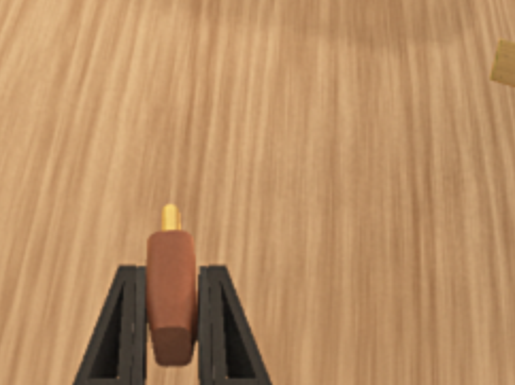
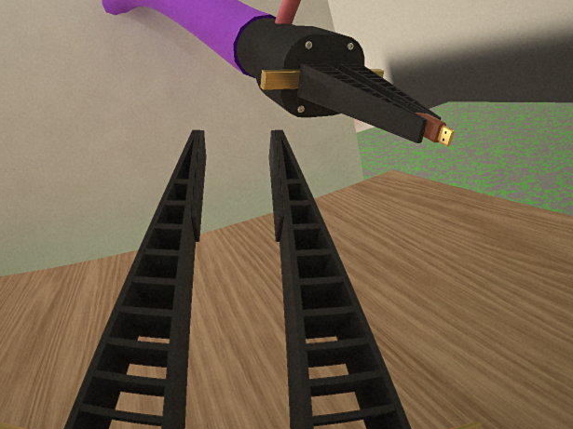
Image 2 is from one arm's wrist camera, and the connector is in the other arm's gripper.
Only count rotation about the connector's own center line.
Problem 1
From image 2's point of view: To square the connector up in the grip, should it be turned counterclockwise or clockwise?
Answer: Counterclockwise

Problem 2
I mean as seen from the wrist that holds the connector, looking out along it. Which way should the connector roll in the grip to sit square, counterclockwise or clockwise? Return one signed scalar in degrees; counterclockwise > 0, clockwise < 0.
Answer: -5

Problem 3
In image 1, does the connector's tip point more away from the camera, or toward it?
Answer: Away
